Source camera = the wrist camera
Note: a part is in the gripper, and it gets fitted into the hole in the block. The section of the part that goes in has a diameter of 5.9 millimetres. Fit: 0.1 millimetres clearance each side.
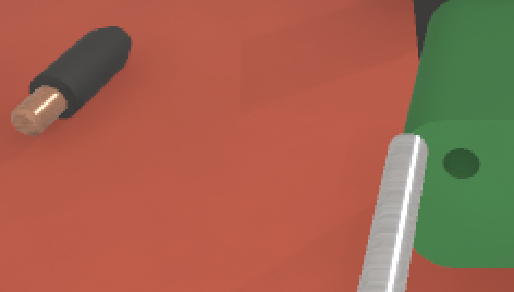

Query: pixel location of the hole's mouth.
(461, 163)

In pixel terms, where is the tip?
(408, 147)

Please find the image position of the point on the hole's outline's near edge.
(464, 148)

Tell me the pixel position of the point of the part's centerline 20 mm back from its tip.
(392, 231)

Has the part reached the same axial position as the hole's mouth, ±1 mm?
no

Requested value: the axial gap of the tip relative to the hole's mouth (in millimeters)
11.3

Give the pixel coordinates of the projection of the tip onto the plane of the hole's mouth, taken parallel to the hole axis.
(417, 109)

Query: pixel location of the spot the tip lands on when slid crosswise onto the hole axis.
(456, 203)

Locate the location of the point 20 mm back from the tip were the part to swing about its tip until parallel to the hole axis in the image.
(391, 227)

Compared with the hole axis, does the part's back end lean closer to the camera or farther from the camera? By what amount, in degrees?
2 degrees farther

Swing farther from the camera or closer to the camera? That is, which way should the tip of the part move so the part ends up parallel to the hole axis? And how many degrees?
2 degrees farther

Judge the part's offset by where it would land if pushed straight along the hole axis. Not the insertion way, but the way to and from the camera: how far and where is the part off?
9.0 mm too close to the camera

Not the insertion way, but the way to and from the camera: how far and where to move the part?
9.0 mm farther from the camera
